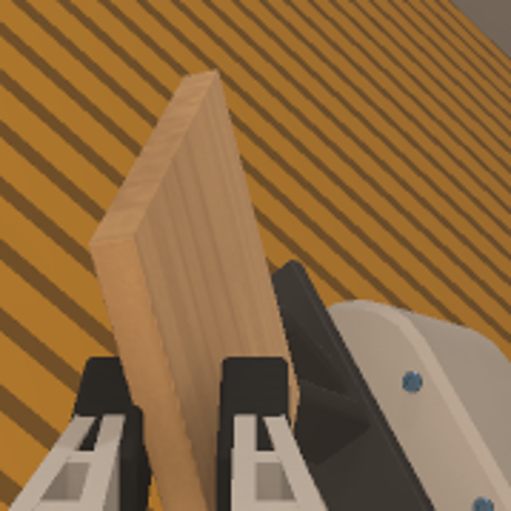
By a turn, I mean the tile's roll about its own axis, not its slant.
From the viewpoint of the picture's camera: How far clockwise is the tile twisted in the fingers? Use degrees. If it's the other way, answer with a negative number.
-13.5

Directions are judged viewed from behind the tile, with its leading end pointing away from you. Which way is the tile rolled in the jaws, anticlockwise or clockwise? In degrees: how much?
13.5° anticlockwise

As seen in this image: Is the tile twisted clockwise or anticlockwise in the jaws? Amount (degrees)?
13.5° anticlockwise

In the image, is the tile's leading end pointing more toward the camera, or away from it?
Away
